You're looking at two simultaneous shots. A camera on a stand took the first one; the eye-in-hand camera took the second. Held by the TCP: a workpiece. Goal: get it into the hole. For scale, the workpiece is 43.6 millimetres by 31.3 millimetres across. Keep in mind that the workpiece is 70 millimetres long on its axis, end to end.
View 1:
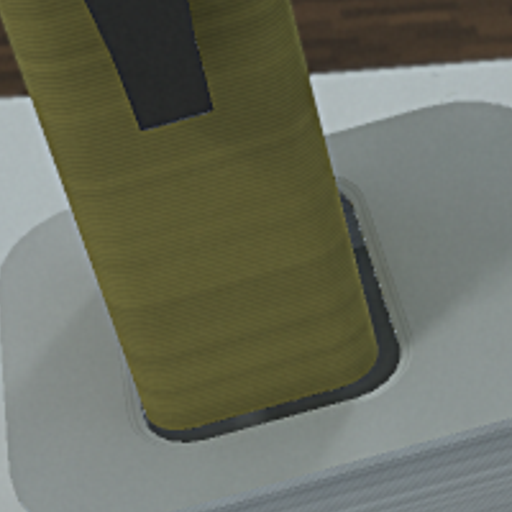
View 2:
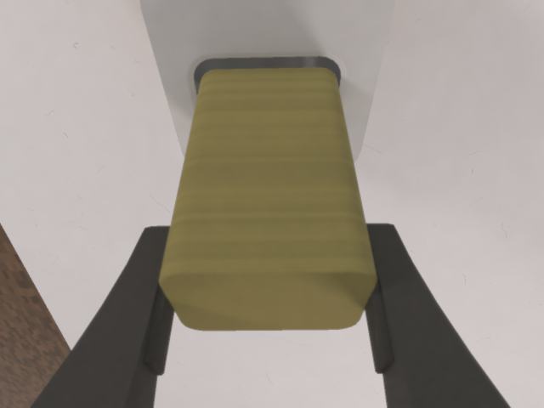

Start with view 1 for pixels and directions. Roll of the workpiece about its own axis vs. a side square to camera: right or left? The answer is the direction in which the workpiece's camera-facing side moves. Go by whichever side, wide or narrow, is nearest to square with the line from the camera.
Left
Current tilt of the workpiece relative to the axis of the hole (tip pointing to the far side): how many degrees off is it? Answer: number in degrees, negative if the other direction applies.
0
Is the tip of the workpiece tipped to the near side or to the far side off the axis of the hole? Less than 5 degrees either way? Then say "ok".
ok
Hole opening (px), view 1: [251, 301]
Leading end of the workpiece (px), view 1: [243, 304]
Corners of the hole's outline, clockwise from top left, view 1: [114, 235], [341, 171], [411, 378], [147, 451]
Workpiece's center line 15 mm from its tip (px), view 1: [217, 220]
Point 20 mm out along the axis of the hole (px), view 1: [217, 187]
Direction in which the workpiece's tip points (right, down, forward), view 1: [0.23, 0.77, 0.60]
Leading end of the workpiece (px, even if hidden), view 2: [269, 109]
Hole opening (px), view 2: [268, 106]
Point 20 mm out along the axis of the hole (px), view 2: [267, 146]
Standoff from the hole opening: 0.2 mm
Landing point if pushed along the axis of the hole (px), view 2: [269, 109]
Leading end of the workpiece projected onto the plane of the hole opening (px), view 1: [243, 305]
